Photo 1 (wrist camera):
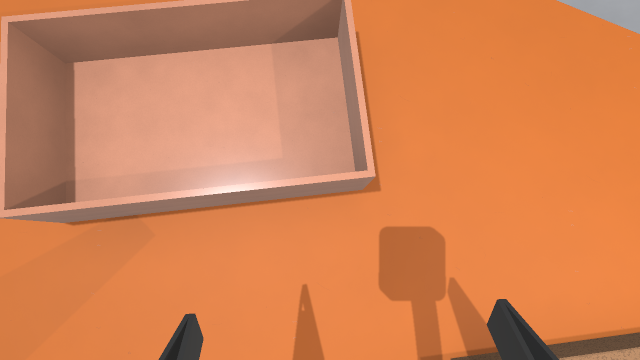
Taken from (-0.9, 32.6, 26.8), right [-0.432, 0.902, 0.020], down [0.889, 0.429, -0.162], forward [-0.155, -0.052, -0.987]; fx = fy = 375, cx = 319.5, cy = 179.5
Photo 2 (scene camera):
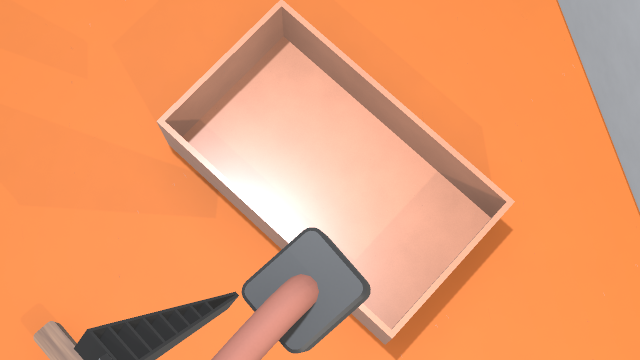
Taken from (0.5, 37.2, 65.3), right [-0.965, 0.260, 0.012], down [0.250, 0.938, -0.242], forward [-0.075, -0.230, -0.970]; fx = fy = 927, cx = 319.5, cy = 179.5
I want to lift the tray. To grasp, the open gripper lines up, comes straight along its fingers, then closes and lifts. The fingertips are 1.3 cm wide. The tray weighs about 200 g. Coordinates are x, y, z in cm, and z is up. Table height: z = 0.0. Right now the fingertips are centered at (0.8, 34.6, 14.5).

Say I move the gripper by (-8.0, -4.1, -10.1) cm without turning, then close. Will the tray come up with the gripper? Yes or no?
Yes
